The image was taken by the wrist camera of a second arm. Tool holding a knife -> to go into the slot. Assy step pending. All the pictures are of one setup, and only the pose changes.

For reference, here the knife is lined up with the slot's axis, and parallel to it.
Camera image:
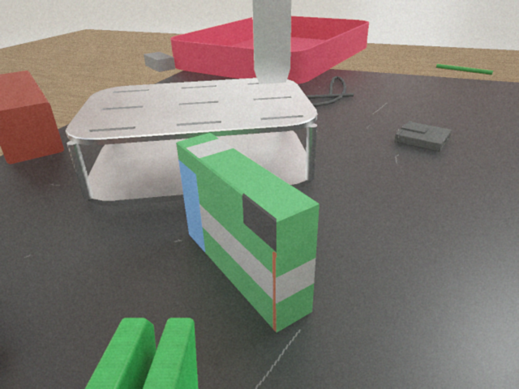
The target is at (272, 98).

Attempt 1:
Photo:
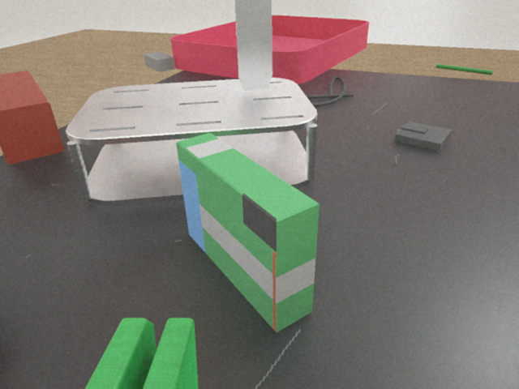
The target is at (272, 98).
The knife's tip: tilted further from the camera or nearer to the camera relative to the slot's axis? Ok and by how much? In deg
1.5° further
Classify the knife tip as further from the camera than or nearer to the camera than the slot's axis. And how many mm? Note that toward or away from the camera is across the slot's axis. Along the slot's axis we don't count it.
13.3 mm further
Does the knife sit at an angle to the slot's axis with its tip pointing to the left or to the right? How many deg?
0.2° right
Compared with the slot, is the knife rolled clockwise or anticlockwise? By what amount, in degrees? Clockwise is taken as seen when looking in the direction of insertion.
5.2° anticlockwise
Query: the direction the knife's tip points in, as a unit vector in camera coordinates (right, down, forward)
[0.03, 0.84, 0.54]

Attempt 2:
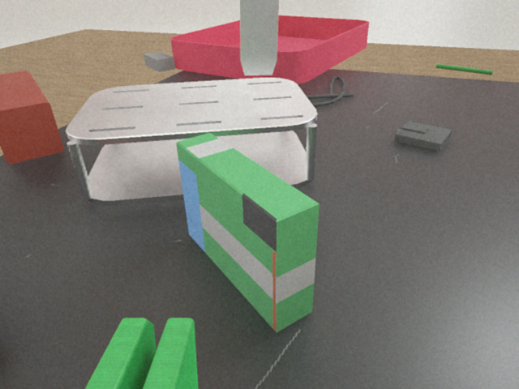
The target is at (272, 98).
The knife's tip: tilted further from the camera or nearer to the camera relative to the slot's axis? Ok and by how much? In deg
0.2° further
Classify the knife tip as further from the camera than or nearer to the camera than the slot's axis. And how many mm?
0.6 mm further
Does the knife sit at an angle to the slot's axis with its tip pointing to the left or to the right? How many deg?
2.3° left
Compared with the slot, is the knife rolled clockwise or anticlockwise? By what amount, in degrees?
0.1° clockwise
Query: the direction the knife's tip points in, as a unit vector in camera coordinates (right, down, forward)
[-0.02, 0.85, 0.52]

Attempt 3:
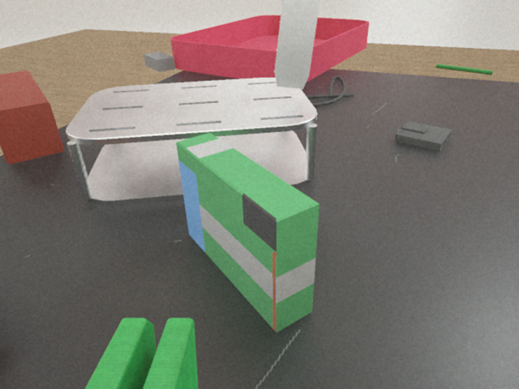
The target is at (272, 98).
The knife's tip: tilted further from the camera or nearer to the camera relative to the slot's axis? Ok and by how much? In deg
11.9° nearer
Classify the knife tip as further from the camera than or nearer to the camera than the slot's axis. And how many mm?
6.6 mm further
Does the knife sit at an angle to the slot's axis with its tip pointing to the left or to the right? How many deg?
6.9° left
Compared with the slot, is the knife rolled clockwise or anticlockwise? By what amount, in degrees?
4.6° clockwise
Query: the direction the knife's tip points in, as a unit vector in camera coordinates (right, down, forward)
[-0.11, 0.93, 0.34]

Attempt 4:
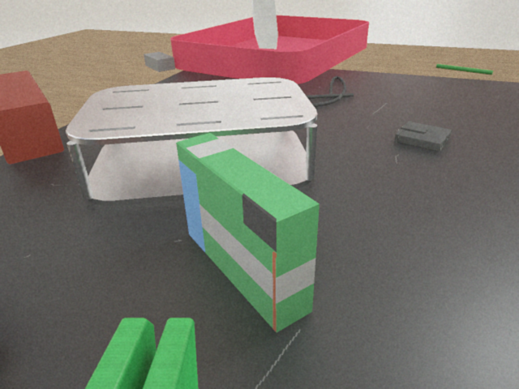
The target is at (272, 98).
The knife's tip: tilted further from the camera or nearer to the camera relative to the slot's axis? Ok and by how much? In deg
18.6° nearer
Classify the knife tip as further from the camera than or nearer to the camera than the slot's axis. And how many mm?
16.2 mm further
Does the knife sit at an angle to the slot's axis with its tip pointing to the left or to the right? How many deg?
5.4° right
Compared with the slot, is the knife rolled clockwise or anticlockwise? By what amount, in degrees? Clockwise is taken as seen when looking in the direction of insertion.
44.1° anticlockwise
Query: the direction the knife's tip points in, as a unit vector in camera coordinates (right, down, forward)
[0.11, 0.97, 0.22]

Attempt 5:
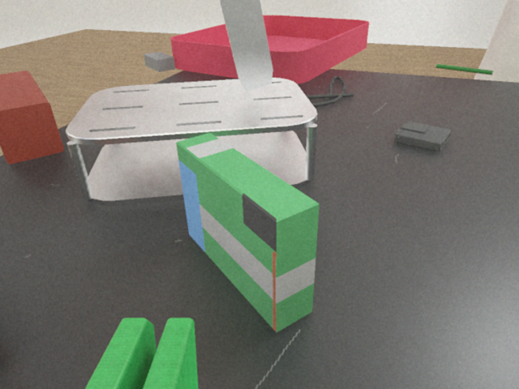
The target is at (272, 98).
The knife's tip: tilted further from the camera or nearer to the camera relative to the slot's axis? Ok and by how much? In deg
5.9° further
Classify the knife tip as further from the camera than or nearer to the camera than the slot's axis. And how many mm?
2.0 mm further
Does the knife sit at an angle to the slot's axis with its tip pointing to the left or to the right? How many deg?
10.2° right
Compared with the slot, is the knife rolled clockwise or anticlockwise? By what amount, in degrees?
7.8° anticlockwise
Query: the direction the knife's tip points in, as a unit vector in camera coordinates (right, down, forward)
[0.20, 0.78, 0.59]

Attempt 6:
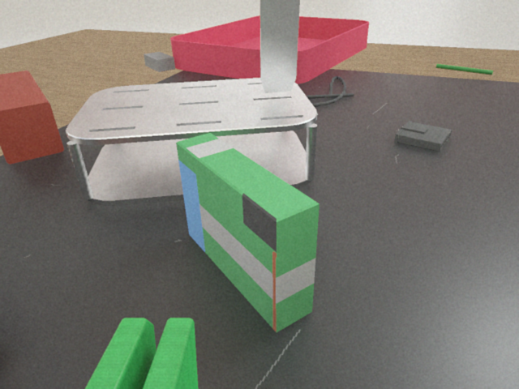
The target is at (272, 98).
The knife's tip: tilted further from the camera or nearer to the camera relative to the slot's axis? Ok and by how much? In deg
9.9° further
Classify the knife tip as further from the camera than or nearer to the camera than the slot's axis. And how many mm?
2.2 mm further
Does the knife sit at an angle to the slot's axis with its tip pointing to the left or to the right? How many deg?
0.9° left
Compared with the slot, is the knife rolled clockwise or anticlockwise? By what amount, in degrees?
1.1° anticlockwise
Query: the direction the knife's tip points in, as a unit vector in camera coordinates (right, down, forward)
[0.01, 0.75, 0.66]

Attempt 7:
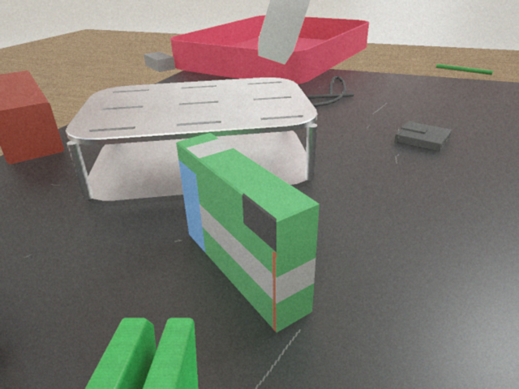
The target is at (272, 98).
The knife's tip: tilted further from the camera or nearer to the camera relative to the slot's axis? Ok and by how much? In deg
8.6° nearer
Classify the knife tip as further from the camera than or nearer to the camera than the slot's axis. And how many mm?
2.0 mm further
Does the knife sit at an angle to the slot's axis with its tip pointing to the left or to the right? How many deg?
18.8° left
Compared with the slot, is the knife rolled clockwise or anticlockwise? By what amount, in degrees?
7.3° clockwise
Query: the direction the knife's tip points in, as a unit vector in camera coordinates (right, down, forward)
[-0.30, 0.87, 0.38]
